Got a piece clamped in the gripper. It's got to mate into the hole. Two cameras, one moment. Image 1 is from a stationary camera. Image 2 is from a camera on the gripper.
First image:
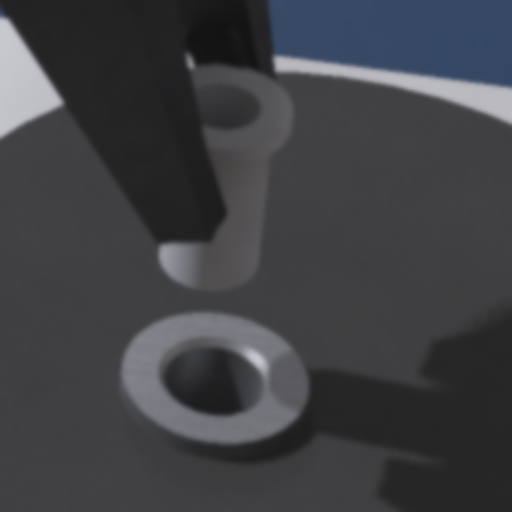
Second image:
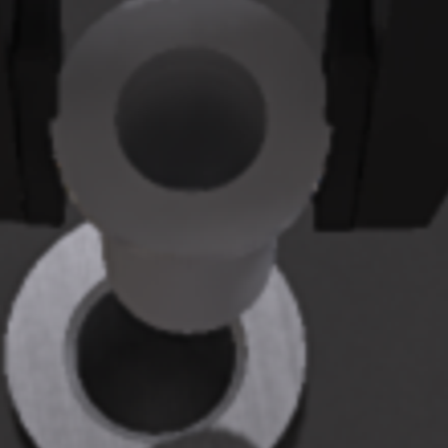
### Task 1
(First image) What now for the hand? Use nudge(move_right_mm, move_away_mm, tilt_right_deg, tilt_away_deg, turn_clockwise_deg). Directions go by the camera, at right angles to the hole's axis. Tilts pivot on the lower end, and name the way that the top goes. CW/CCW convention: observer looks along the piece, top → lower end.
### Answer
nudge(2.9, -2.7, 2, 1, 0)
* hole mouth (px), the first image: [215, 376]
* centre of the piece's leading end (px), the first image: [208, 257]
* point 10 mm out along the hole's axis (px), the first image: [224, 317]
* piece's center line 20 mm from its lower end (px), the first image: [221, 129]
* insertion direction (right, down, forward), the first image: [-0.03, 0.79, 0.61]
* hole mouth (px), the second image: [155, 352]
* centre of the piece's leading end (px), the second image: [188, 249]
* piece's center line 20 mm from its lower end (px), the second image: [190, 141]
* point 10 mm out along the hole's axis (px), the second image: [156, 320]
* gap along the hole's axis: 17 mm
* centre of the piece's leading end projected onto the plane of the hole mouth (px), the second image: [183, 311]
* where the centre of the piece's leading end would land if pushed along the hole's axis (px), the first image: [194, 357]
